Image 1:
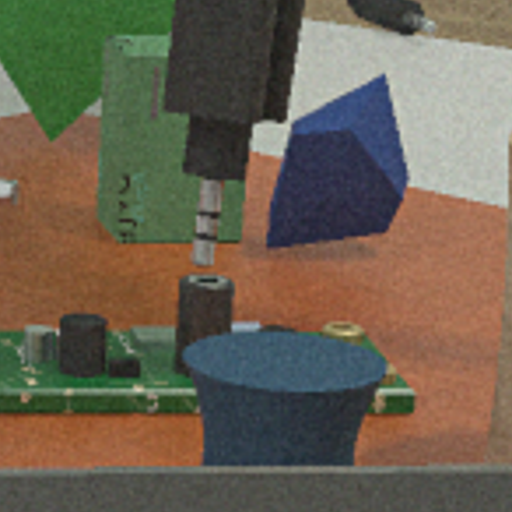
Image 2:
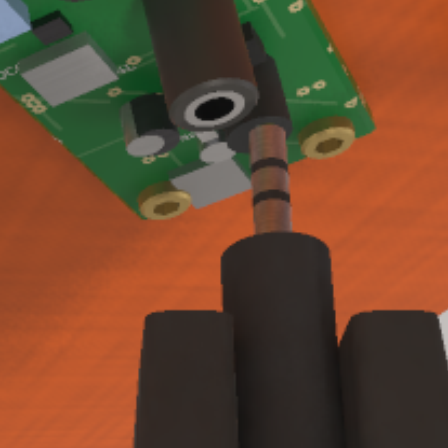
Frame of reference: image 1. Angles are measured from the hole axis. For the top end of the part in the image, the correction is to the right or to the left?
left
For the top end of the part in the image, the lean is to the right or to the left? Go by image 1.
right
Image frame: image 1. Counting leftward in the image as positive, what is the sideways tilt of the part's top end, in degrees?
-4.2°
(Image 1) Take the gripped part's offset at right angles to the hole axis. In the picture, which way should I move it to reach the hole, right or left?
right
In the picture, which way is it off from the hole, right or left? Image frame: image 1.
left
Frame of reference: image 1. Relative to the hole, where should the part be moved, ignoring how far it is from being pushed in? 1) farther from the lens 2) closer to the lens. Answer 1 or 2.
1
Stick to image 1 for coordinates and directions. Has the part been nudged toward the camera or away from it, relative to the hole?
Toward it
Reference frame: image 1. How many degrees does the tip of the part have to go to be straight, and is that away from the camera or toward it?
9.3°, away from the camera
